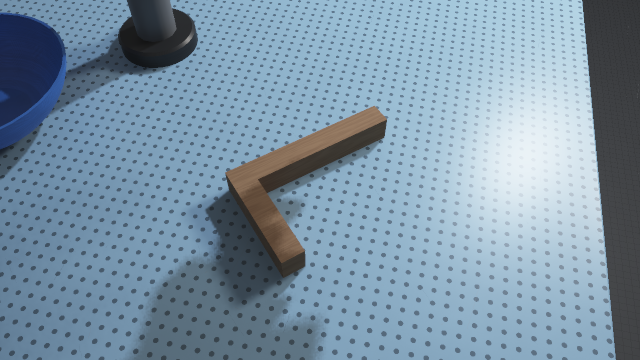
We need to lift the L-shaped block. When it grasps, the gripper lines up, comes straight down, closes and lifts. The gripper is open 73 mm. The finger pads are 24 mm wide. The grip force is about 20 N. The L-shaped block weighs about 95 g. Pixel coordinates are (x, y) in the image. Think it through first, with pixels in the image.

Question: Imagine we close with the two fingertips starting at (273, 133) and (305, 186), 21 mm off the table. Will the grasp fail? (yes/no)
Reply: Way in: clear.
The fingers overlap it by 7 mm from their tips.
Width at the pads: 23 mm
Once gripped, the pads press on it head-on.
Weight: about 95 g
Center of mass: (296, 177), 19 mm horizontally from the middle of where it's gripped
The pads can hold that.
Answer: no
